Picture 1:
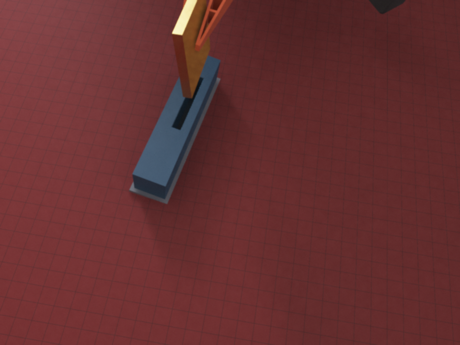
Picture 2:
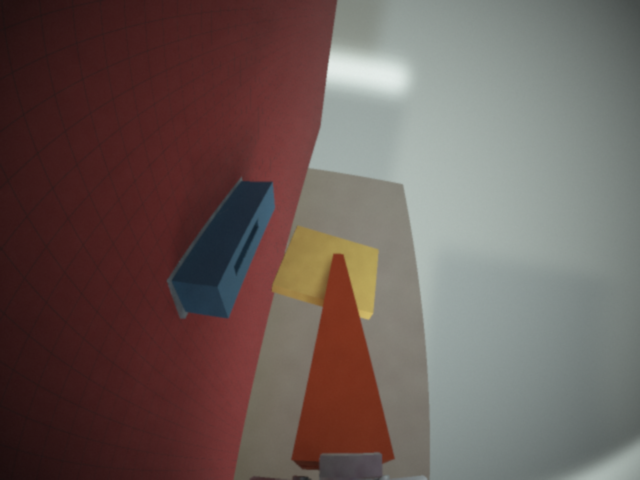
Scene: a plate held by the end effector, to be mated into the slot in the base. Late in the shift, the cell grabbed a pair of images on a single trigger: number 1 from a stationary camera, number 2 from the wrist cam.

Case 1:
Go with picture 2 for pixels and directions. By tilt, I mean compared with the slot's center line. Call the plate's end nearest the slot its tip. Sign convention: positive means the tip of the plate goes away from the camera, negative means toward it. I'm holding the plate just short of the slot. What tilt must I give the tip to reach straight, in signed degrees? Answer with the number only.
4.0
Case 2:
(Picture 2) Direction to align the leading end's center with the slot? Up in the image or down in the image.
Up
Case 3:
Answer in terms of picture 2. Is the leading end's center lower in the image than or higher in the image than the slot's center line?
Lower
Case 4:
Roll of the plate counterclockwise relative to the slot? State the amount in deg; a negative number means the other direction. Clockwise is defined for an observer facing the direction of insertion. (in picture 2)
4.8
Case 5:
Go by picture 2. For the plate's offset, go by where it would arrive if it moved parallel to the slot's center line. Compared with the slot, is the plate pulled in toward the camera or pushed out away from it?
Pulled in
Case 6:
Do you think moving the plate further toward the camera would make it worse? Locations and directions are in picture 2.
Yes
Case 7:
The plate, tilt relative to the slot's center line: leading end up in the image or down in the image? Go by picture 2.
Up
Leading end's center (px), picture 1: (197, 72)
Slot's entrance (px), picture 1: (188, 101)
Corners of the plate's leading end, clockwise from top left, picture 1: (202, 47), (210, 48), (191, 98), (183, 97)
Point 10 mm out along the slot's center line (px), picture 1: (189, 93)
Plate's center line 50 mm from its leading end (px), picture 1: (189, 7)
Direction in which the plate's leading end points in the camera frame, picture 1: [0.03, 0.52, 0.85]
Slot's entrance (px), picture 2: (248, 244)
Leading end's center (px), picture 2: (285, 255)
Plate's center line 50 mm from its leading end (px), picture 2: (373, 281)
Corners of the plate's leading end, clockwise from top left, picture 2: (297, 225), (295, 232), (271, 291), (272, 284)
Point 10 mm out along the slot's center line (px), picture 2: (264, 245)
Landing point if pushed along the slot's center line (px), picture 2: (242, 252)
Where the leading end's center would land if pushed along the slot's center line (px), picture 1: (194, 92)
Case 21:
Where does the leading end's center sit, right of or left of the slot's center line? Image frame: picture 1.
Right
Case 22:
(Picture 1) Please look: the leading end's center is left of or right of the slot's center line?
Right
